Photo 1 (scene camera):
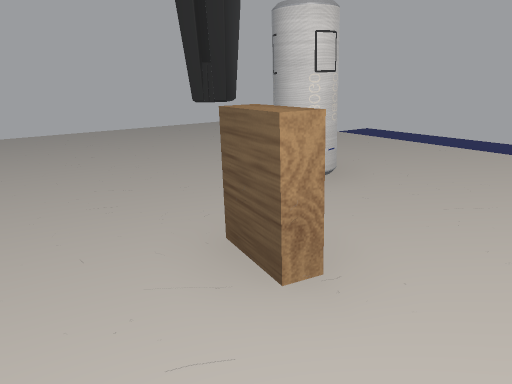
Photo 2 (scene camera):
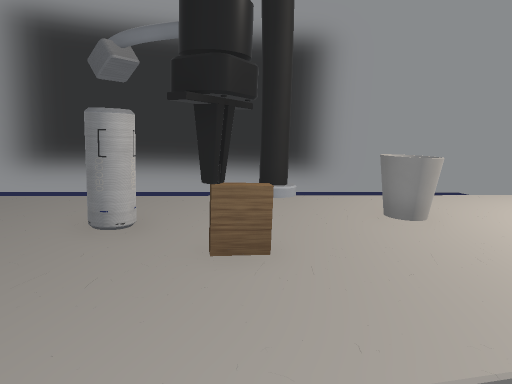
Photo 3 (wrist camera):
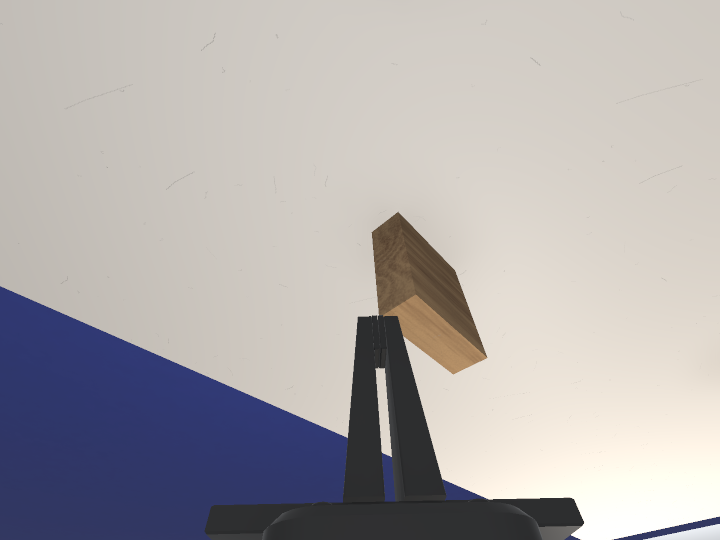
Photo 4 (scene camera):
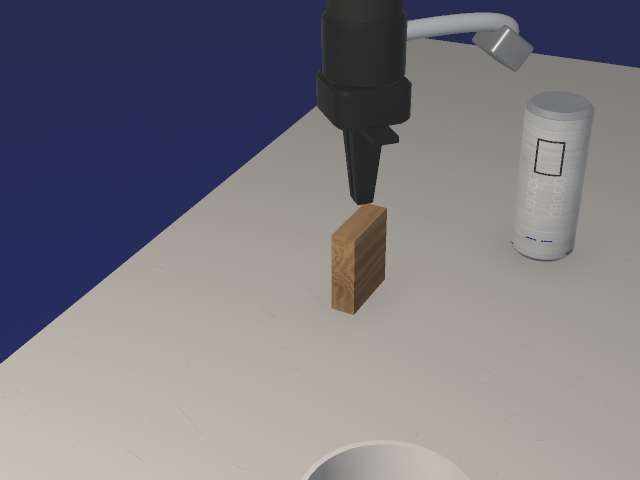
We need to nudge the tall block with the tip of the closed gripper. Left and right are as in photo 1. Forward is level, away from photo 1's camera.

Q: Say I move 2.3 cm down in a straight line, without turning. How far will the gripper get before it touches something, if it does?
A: About 0.3 cm
